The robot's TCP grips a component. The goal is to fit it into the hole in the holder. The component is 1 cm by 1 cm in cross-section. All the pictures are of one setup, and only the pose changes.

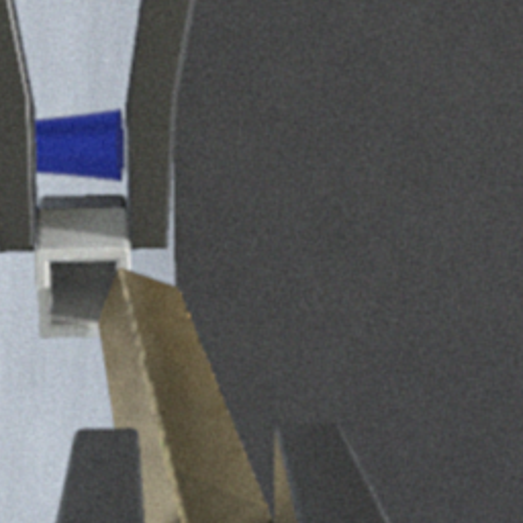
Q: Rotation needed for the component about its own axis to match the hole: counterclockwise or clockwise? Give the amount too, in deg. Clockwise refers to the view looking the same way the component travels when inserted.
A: counterclockwise, 21°

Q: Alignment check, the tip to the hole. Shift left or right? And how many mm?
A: left, 8.4 mm

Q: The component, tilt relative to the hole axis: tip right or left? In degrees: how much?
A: left, 2°

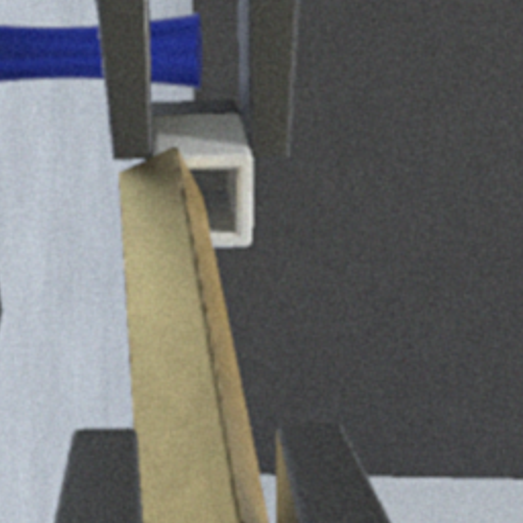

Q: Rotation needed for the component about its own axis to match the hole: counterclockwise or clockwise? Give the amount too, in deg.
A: clockwise, 25°

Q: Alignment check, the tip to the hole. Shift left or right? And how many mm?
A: right, 6.0 mm

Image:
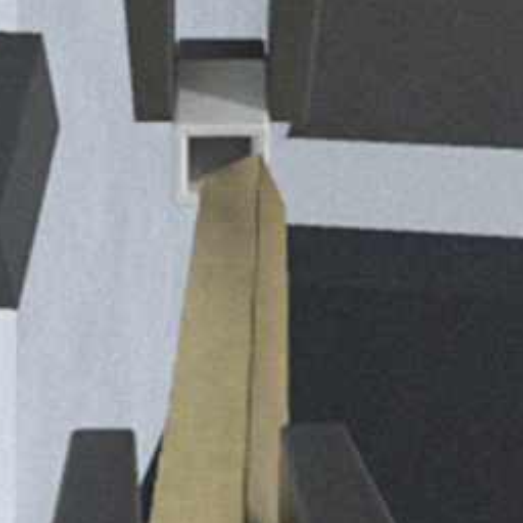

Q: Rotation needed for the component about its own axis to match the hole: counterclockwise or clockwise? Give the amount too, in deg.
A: clockwise, 25°

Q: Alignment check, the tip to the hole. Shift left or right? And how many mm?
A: left, 3.6 mm

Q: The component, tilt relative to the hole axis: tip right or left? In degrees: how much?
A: right, 2°

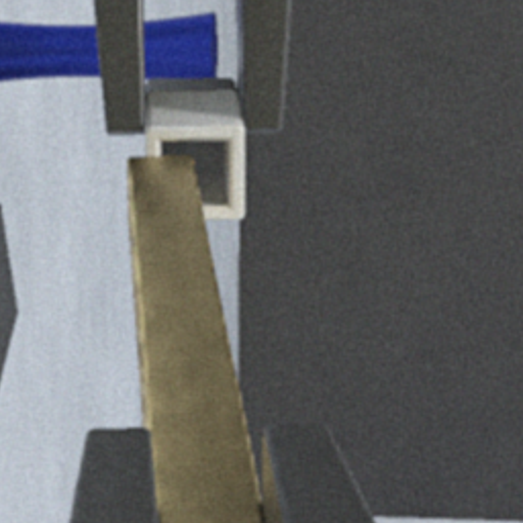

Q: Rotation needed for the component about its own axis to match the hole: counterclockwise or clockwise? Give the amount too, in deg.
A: 0°

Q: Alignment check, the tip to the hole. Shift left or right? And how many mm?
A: right, 5.4 mm

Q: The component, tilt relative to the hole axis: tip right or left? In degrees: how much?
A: left, 2°

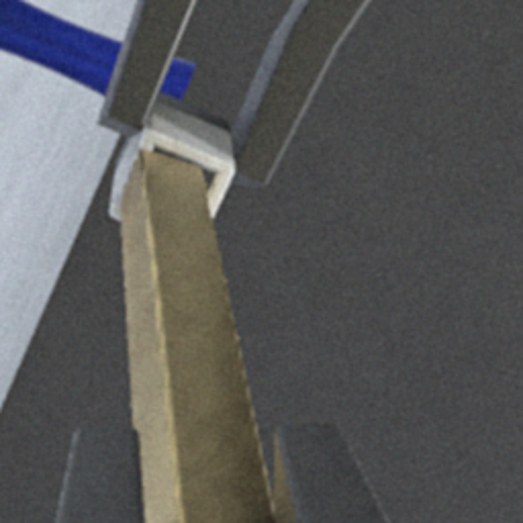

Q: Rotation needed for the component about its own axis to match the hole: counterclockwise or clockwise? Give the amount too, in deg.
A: clockwise, 5°

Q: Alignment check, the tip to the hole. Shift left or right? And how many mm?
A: right, 1.6 mm

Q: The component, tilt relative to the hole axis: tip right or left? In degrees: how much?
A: left, 3°

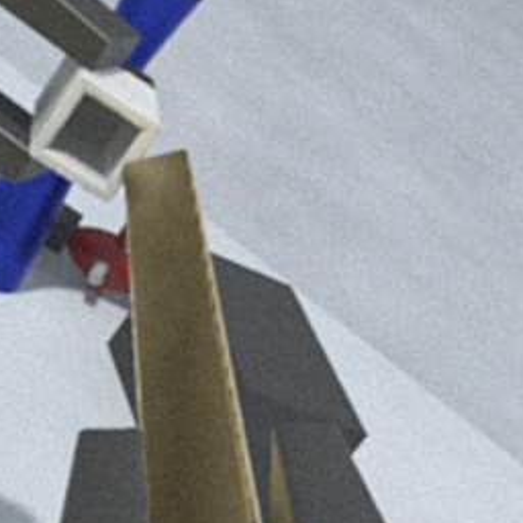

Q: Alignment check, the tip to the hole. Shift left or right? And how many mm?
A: left, 9.4 mm

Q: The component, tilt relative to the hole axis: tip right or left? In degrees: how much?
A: 0°

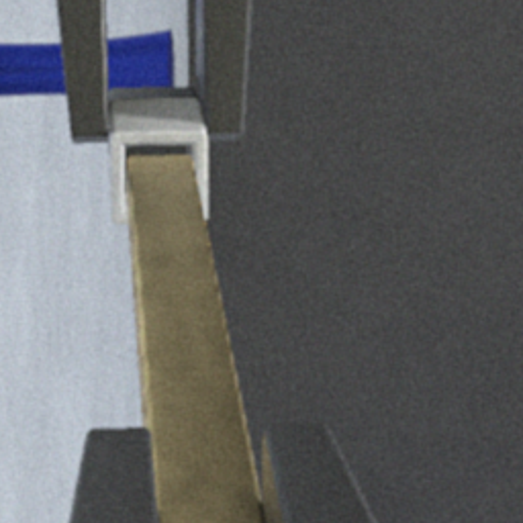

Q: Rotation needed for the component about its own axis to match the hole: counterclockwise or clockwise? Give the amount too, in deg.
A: 0°

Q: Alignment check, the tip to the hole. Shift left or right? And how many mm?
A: 0.0 mm

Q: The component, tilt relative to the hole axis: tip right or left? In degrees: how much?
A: 0°

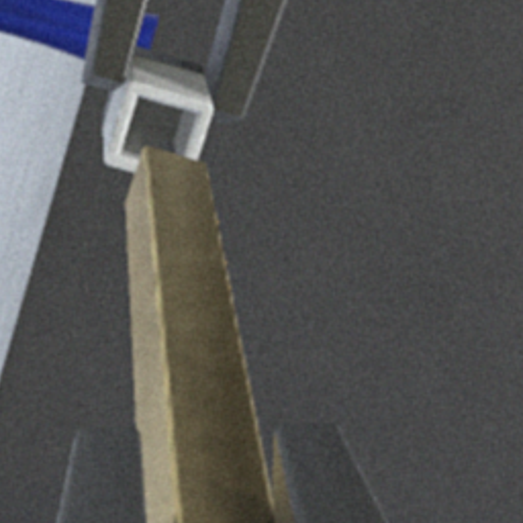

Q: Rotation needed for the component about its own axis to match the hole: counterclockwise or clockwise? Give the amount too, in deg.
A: 0°

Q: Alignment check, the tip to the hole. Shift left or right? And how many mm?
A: 0.0 mm

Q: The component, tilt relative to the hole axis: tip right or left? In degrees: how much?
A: 0°
